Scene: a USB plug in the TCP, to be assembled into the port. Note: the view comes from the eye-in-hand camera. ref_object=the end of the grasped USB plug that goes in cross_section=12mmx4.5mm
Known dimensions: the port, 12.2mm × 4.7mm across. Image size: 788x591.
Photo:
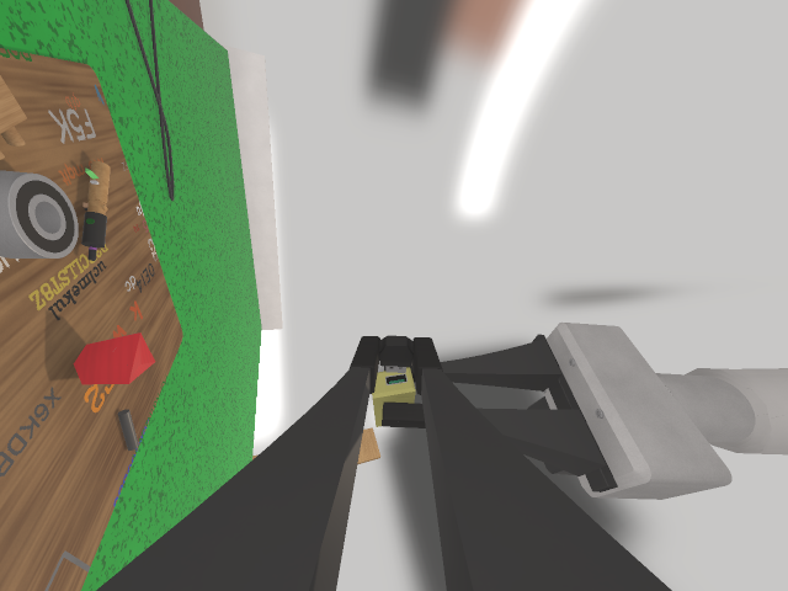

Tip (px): [396, 369]
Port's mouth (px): [396, 379]
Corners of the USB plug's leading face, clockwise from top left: [386, 365], [406, 366], [406, 373], [385, 372]
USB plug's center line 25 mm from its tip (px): [396, 345]
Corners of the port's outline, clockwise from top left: [386, 377], [405, 374], [406, 381], [387, 384]
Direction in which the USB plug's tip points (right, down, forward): [-0.01, 0.70, 0.71]
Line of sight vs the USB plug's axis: 29 degrees
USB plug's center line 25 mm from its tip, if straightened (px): [396, 345]
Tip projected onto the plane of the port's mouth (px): [395, 376]
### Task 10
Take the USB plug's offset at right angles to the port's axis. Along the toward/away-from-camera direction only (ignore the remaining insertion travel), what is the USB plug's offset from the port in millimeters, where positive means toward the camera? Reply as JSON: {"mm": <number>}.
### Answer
{"mm": -2}
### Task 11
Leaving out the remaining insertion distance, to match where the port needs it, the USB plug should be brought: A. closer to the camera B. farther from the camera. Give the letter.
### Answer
A
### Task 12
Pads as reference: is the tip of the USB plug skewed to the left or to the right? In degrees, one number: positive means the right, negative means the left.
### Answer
0
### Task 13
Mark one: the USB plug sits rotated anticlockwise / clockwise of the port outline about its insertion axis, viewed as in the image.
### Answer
clockwise
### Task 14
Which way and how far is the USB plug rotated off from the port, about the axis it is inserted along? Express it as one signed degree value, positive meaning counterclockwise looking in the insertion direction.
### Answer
-11°
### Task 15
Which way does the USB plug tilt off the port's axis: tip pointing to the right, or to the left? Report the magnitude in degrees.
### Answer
0 degrees
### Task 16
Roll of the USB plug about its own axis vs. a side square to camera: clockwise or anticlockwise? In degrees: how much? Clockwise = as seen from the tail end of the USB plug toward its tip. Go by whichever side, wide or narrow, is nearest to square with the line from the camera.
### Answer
0 degrees
